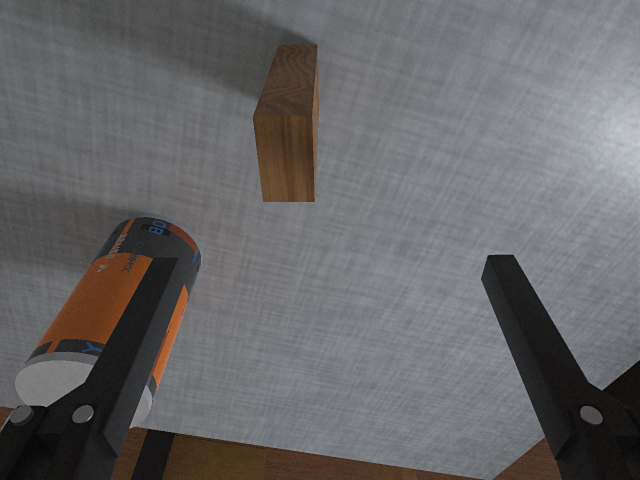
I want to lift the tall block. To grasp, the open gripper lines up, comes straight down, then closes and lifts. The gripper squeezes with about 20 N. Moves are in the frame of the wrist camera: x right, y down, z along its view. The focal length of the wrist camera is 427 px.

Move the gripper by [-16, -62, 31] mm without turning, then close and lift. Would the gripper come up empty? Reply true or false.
false

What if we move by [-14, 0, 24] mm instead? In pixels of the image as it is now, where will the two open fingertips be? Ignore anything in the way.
[168, 265] and [428, 264]

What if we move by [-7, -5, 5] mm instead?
[168, 256] and [461, 254]

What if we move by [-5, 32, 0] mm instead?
[169, 358] and [470, 357]

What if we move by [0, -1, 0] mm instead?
[182, 266] and [484, 264]

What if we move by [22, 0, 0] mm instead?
[241, 269] and [544, 267]

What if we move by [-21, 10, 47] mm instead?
[170, 283] and [401, 281]

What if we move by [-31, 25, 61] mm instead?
[159, 310] and [374, 309]
